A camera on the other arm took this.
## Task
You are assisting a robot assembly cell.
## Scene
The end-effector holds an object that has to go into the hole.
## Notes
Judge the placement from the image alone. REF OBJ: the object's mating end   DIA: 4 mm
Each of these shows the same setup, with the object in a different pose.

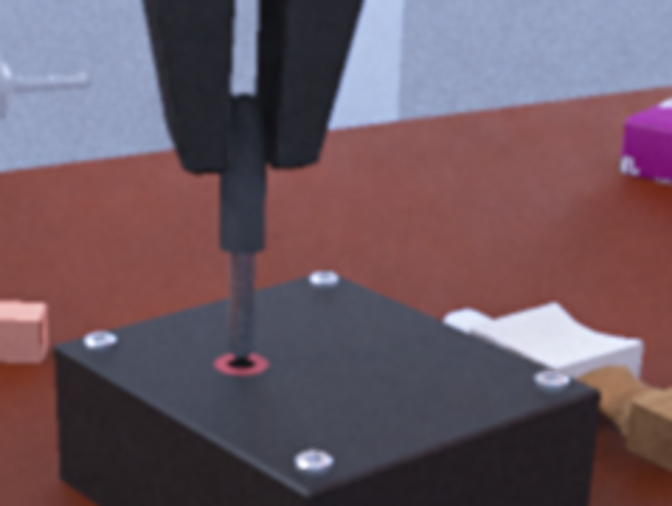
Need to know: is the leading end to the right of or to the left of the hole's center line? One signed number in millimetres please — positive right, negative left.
0.0

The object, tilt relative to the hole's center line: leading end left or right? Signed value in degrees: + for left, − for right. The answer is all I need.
0

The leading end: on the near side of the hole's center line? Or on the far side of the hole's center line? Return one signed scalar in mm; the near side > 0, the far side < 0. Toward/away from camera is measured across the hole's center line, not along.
0.0
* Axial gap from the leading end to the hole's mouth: 1.5 mm

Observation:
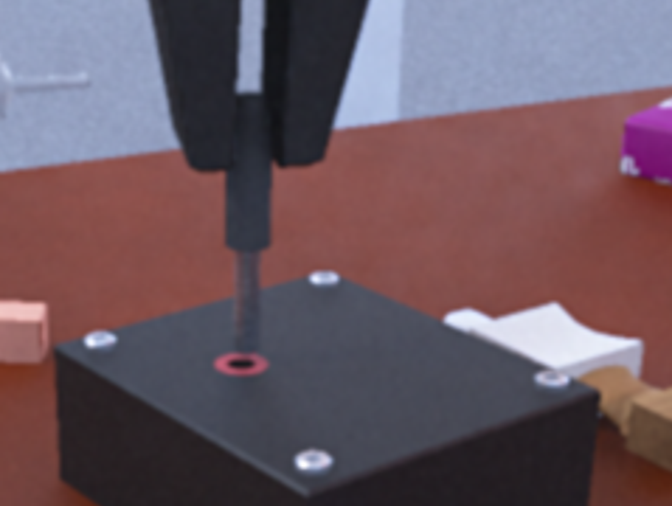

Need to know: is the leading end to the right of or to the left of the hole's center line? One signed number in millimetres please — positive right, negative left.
0.8

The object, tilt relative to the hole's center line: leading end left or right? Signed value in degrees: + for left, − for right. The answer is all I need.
0

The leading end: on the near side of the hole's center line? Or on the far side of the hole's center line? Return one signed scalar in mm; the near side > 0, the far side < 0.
-1.0
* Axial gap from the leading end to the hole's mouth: 1.6 mm

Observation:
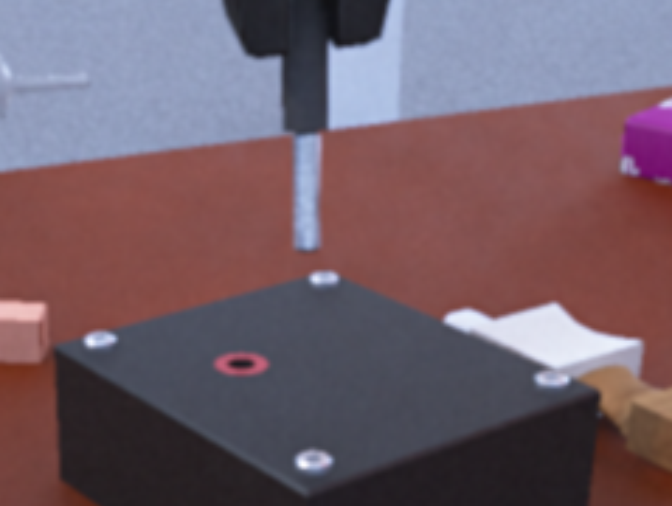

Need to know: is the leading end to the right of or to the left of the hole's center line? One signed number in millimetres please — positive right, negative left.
9.9

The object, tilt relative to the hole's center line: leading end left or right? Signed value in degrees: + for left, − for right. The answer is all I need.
-2

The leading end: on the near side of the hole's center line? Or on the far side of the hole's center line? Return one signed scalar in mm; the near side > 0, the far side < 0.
0.4
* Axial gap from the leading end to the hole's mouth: 19.1 mm

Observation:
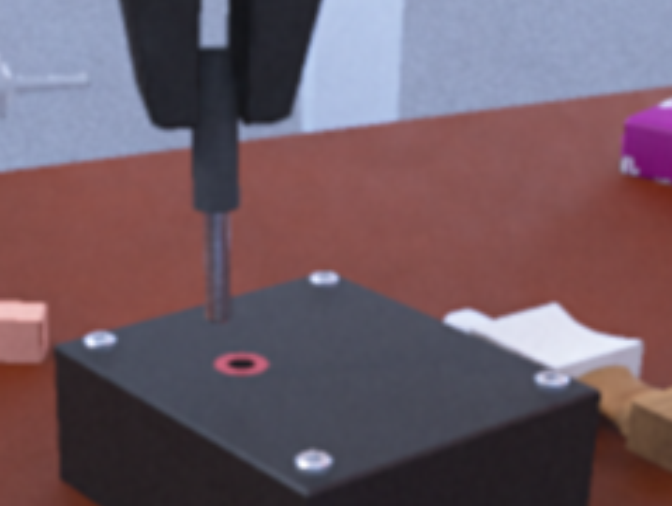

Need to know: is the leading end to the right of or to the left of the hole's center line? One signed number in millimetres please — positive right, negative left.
-3.6

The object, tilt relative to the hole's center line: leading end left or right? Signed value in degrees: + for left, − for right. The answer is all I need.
-1

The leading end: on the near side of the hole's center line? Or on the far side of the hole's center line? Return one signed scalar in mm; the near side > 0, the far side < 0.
5.2
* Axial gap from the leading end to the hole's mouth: 9.5 mm

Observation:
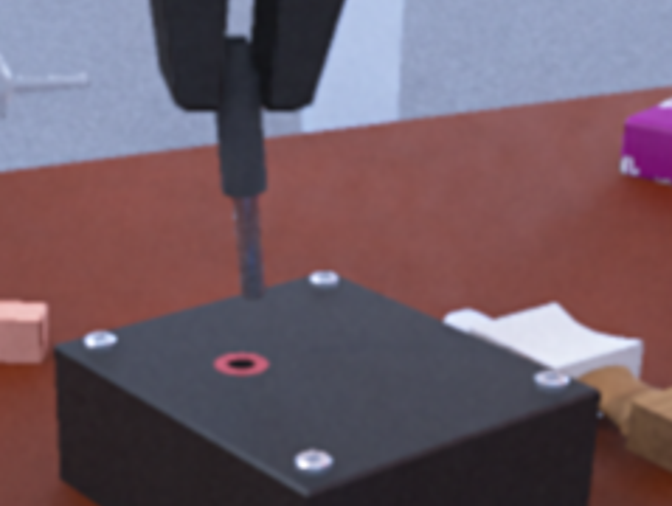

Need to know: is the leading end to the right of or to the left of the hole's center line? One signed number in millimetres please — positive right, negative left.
1.8

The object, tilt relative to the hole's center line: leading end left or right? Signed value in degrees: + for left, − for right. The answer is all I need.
-5

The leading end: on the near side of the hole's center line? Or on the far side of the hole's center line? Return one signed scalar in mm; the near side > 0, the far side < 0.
-3.5
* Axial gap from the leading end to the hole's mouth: 10.2 mm

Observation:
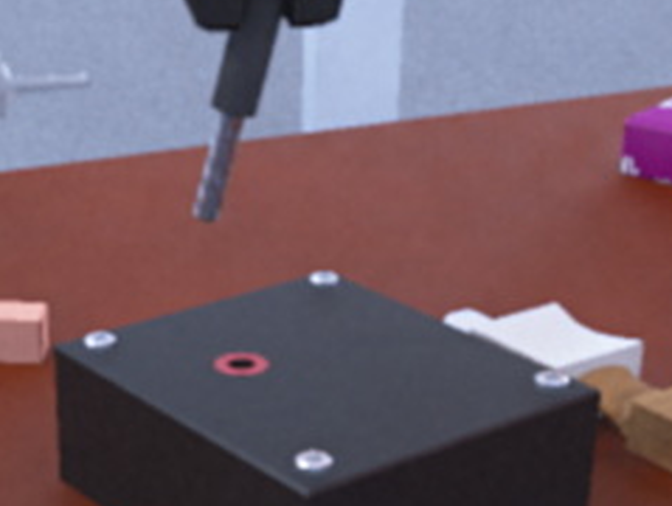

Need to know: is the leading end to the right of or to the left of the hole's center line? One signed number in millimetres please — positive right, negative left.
-5.8

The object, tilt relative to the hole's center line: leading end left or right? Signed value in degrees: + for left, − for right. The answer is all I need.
14

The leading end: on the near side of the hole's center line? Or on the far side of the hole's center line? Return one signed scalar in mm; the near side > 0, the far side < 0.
-4.6
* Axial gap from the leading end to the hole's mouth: 22.5 mm

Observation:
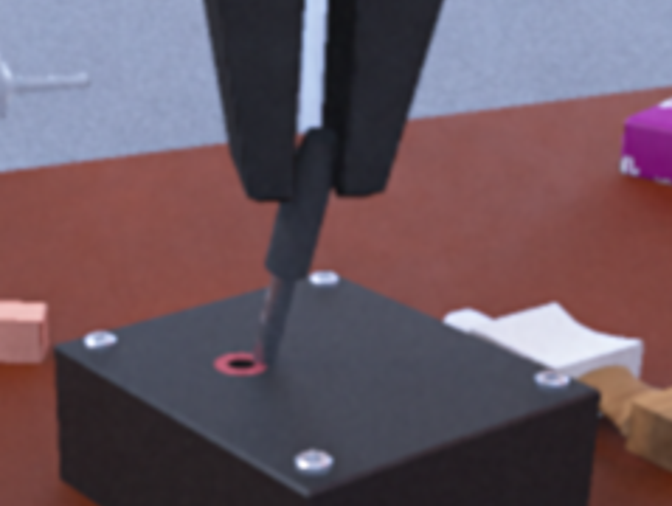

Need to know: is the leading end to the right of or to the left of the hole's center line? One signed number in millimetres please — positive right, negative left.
3.5

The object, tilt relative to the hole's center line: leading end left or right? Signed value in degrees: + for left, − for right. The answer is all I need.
11

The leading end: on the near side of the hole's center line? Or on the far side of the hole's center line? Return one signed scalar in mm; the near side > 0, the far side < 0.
-0.4
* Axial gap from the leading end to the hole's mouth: 0.6 mm

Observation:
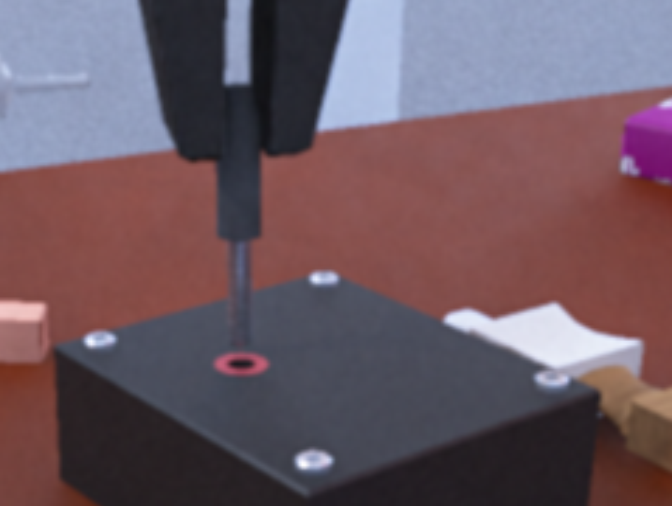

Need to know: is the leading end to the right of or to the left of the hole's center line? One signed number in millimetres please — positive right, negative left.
-0.2

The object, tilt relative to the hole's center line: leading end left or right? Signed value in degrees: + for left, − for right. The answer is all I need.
-1

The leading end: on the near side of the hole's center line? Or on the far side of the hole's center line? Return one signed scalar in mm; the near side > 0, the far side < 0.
-5.0
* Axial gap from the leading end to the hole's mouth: 1.4 mm
